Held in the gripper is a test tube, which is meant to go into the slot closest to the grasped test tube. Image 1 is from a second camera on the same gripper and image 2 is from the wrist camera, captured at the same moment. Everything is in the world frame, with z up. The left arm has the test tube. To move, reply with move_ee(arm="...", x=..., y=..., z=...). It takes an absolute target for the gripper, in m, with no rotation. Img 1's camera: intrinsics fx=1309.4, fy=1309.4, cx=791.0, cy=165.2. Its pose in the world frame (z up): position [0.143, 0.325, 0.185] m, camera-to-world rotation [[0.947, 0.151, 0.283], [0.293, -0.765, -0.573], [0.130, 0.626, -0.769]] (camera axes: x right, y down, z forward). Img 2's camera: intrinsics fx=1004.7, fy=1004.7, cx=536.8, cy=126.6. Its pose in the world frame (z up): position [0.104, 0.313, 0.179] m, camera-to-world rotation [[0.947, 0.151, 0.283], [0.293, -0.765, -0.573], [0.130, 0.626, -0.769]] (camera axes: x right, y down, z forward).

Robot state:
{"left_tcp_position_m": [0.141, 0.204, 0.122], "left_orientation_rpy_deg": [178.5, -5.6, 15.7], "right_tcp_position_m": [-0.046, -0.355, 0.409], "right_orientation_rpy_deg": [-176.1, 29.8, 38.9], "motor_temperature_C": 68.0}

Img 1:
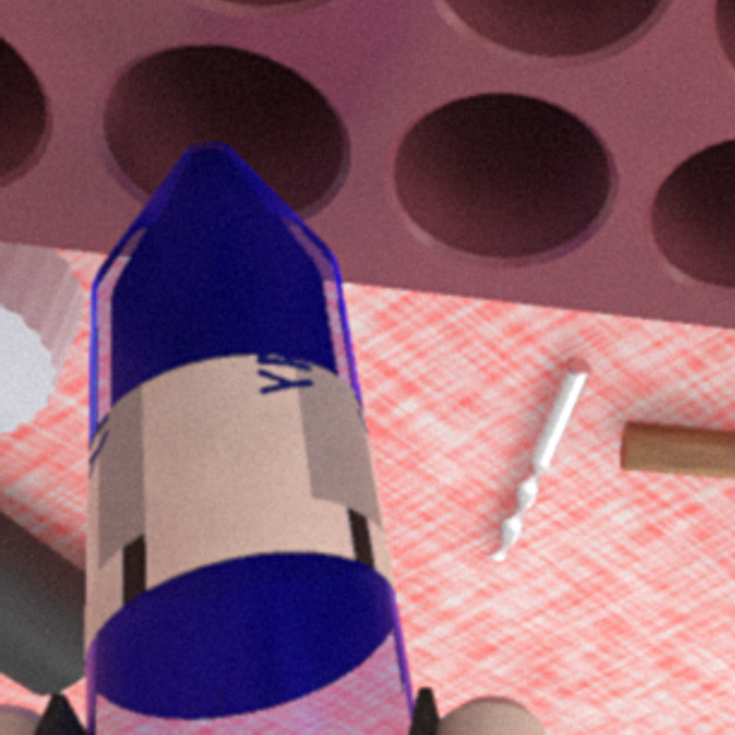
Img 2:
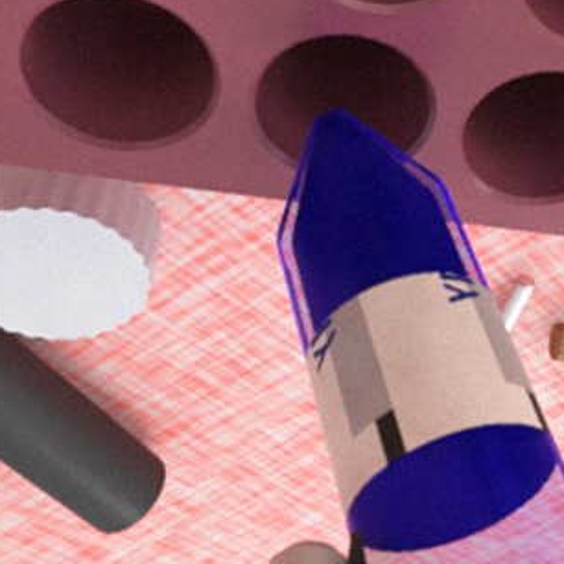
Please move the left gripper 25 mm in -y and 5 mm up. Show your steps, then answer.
Now at [0.141, 0.204, 0.122]
Move by [0.000, -0.025, 0.005]
x: 0.141 + 0.000 = 0.141
y: 0.204 - 0.025 = 0.179
z: 0.122 + 0.005 = 0.127
=> move_ee(arm="left", x=0.141, y=0.179, z=0.127)
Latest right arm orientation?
[-176.1, 29.8, 38.9]
